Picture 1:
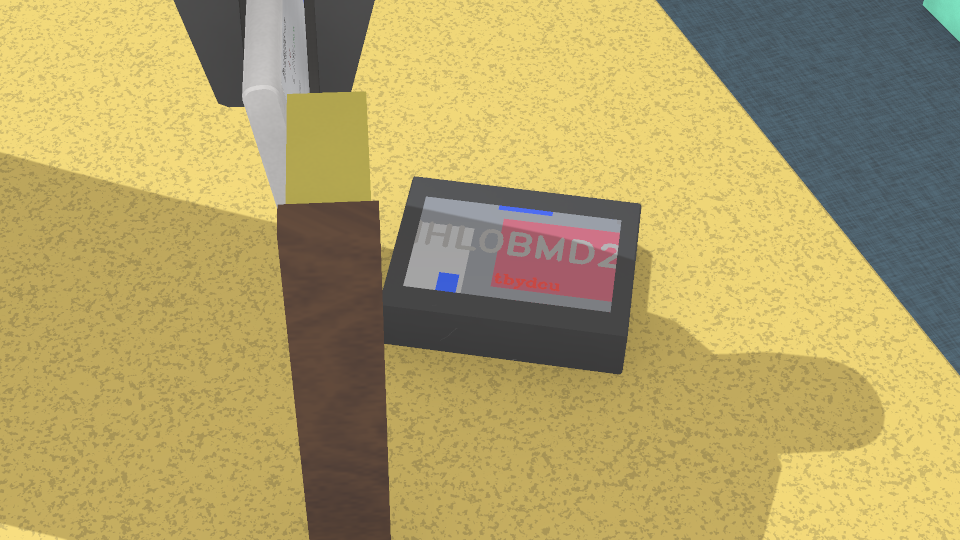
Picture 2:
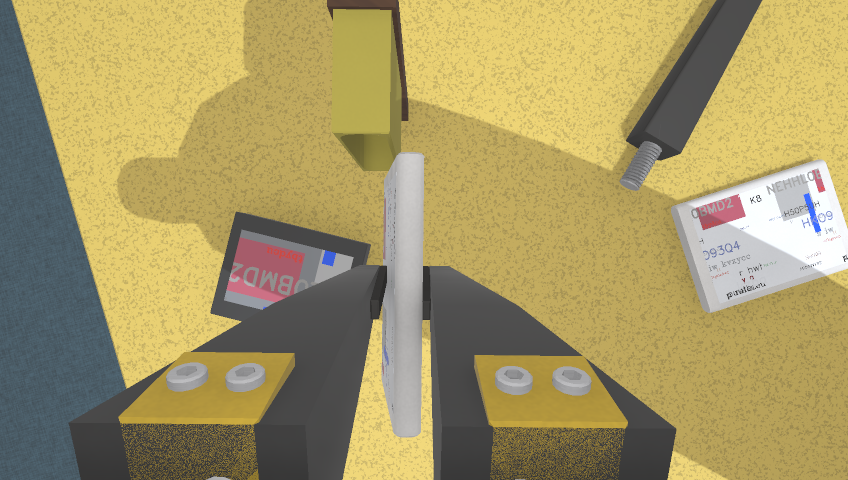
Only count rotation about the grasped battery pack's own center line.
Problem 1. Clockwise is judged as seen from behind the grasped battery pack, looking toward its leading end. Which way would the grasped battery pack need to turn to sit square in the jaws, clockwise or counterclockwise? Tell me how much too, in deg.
counterclockwise, 9 degrees
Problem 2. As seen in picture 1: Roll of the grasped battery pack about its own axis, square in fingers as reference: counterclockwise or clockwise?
counterclockwise
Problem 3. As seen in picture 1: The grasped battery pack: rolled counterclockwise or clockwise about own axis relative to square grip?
counterclockwise
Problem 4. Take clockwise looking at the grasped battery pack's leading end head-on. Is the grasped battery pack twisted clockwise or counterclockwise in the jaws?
counterclockwise
